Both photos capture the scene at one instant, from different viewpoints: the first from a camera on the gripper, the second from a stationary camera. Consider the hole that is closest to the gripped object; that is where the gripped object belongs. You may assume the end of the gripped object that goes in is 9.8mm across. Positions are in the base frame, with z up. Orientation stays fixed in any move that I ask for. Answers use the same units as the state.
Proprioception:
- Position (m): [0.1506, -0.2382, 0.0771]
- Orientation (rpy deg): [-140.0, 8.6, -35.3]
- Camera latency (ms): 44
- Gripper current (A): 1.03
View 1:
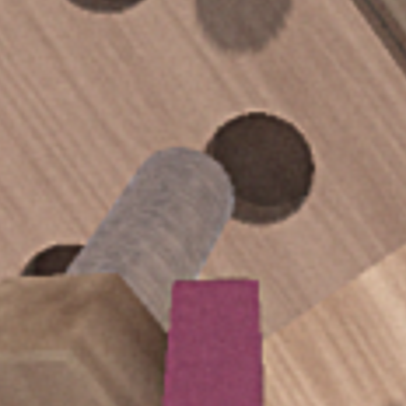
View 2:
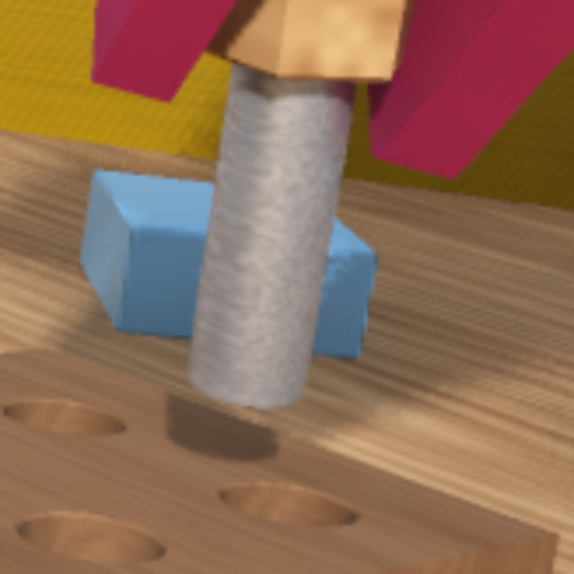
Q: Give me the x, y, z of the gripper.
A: [0.1506, -0.2382, 0.0771]
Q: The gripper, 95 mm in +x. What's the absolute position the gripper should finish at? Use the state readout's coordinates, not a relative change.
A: [0.2456, -0.2382, 0.0771]
